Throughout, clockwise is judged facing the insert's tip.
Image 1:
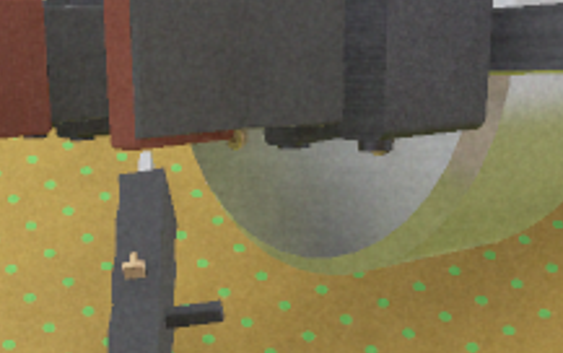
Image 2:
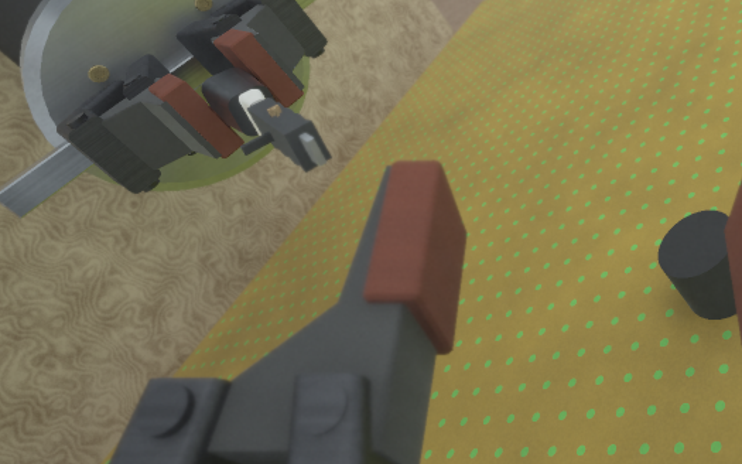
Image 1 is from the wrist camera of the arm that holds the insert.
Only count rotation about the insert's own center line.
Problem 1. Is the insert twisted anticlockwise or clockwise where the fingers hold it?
clockwise
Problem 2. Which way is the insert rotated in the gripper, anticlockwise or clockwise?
clockwise
